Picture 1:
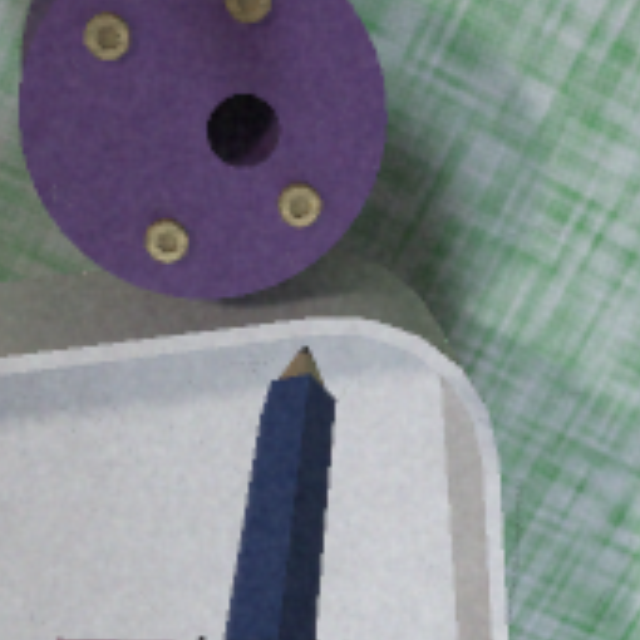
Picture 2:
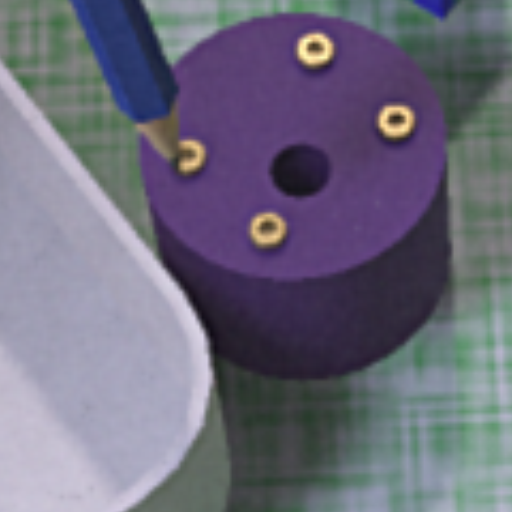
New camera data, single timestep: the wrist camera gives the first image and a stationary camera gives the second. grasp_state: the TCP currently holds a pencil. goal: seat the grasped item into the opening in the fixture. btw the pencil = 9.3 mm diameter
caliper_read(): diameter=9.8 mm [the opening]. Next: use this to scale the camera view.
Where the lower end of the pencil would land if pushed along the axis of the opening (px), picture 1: (281, 285)
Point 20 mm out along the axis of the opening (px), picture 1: (258, 168)
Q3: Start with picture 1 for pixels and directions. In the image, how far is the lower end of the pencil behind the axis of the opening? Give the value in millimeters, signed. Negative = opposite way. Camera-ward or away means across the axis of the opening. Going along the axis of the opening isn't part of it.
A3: 22
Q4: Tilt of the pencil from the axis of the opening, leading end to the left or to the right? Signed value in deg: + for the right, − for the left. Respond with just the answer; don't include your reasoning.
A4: 11.1
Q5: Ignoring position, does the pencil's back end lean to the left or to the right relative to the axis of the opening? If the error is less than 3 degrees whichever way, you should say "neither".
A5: Left
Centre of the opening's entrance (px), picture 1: (243, 131)
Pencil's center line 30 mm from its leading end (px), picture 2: (123, 40)
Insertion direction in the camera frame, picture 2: [-0.01, 0.39, 0.92]
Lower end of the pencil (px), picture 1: (305, 349)
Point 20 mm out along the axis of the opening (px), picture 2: (291, 103)
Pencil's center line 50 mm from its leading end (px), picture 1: (280, 547)
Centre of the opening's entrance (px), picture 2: (300, 170)
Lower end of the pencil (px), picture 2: (179, 168)
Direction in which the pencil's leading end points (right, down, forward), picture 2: [0.15, 0.48, 0.86]
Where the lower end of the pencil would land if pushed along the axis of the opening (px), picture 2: (196, 256)
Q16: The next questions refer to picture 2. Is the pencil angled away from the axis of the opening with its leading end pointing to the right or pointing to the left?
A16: Right
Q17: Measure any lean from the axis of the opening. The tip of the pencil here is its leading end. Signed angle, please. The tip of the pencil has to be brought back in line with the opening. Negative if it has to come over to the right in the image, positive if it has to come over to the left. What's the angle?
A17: 8.0°
